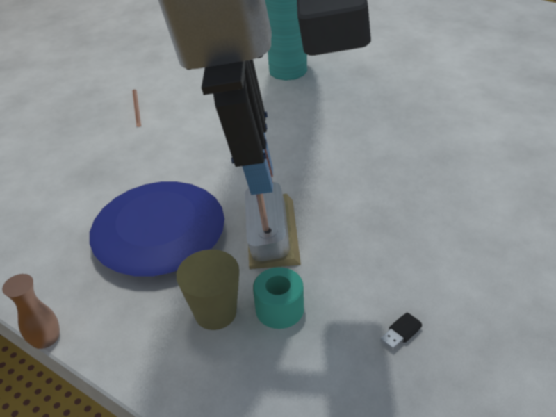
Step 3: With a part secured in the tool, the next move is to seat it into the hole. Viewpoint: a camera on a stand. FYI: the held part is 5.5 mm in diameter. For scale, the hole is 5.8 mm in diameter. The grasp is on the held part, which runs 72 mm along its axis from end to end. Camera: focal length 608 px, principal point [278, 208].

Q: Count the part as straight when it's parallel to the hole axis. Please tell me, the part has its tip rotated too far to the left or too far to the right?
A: Too far to the left.

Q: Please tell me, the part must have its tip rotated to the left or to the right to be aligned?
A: To the right.

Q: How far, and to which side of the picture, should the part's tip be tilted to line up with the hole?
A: 4° to the right

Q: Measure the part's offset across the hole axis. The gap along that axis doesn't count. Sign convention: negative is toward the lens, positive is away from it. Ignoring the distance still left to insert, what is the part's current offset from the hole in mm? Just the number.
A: 2.6

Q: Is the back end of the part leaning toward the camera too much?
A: Yes

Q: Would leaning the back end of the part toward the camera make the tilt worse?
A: Yes
